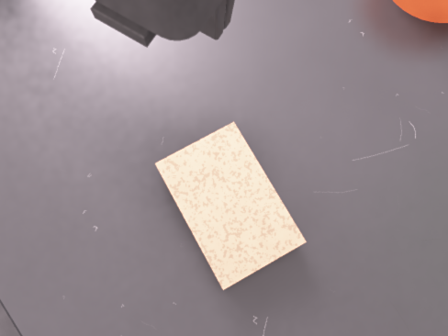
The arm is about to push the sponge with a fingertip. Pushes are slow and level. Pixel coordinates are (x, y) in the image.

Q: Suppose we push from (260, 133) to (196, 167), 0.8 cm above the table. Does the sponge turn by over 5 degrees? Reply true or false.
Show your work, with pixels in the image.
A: In the image, it goes mostly left.
The center of mass is at (228, 205).
The push's line passes above the center of mass.
Pushing left, above the center of mass, turns it counterclockwise.
Answer: true
